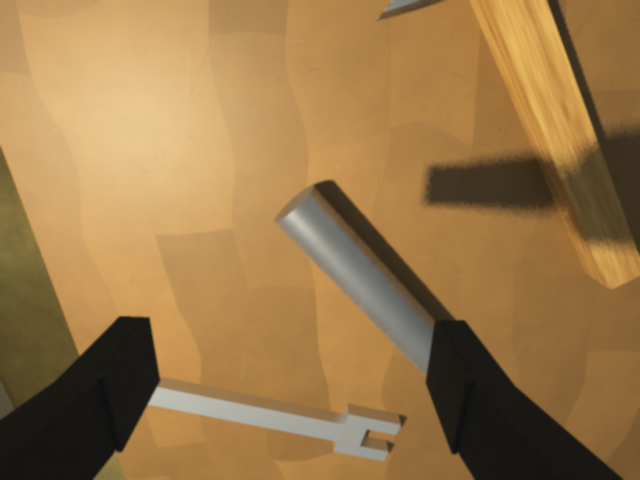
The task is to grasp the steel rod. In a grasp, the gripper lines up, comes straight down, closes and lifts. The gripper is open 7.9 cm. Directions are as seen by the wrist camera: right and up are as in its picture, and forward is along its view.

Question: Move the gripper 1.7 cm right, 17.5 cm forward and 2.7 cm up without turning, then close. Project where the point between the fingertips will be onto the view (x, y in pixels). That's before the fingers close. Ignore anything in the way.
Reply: (331, 246)

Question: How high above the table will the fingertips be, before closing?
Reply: 1.6 cm

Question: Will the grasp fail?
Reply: Yes.
